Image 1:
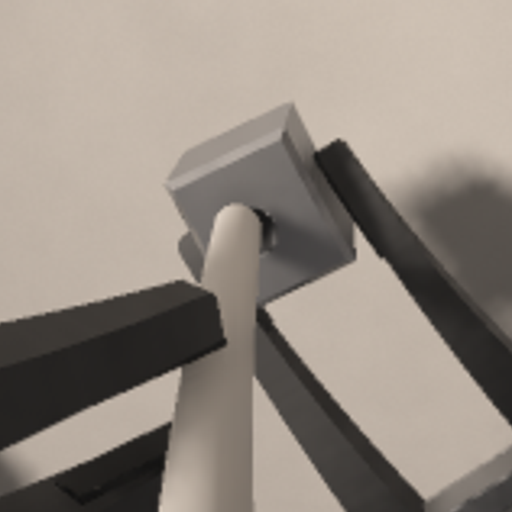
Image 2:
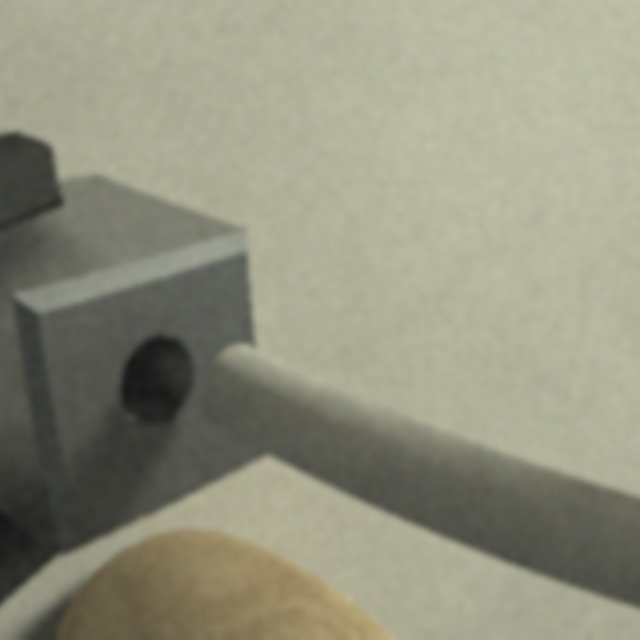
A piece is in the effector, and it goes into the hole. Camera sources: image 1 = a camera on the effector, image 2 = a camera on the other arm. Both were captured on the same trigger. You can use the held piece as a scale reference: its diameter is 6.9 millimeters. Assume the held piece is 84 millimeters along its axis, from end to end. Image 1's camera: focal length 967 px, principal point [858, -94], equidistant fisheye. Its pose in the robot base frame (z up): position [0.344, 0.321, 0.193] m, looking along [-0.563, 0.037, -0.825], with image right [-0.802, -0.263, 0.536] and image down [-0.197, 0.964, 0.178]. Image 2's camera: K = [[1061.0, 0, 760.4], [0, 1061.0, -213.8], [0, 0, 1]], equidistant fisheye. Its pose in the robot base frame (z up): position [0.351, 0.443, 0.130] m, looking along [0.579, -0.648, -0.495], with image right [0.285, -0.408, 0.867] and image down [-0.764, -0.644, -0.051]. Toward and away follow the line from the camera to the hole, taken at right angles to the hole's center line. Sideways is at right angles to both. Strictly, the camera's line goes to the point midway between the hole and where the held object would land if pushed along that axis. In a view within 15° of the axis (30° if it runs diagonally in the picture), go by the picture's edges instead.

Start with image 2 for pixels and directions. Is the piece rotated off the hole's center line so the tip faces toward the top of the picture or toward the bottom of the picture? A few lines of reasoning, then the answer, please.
Tip at [233, 387]
30 mm back along its center line: [601, 540]
If it were straight, that would be at [600, 519]
The difference has a component of 20.3 px toward the bottom of the picture
At about 15.56 px/mm, that's 20.3 / 15.56 = 1.3 mm
Its back end leans asin(1.3 / 30) = 2° that way, so its tip points toward the top of the picture
Answer: up
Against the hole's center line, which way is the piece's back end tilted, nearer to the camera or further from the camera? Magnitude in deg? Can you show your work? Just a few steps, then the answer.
If it were straight, the piece would be seen about 48° from end-on
It's seen about 51° from end-on
Its back end leans 51 - 48 = 3° further from the camera, so its tip points nearer to the camera
Answer: 3° further
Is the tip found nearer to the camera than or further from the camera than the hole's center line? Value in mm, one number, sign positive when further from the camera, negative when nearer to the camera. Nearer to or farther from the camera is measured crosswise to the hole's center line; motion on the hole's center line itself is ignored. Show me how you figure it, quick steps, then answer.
Image 2: tip at [233, 387], hole at [158, 381]
Image 1: tip at [238, 228], hole at [253, 232]
Let g be the gap along the axis, d the offset away from image 2's camera, and s the offset downward in image 2
s ≈ -2.1 mm
In image 2 it looks 5.1 mm out along the axis: 0.7 g + 0.71 d + 0.01 s = 5.1
In image 1 it looks 0.1 mm out along the axis: 0.33 g - 0.94 d - 0.1 s = 0.1
Solving: g = 5.3 mm, d = 2.0 mm
Answer: 2.0
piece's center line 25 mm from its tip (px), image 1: [229, 285]
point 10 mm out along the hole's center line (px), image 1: [248, 254]
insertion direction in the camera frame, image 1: [-0.50, 0.01, 0.87]
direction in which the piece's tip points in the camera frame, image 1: [-0.55, 0.04, 0.84]
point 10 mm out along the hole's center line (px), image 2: [252, 426]
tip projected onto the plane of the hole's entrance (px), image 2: [185, 365]
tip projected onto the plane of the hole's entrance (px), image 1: [241, 216]
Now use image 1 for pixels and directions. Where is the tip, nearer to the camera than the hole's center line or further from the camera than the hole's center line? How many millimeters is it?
1.6 mm nearer
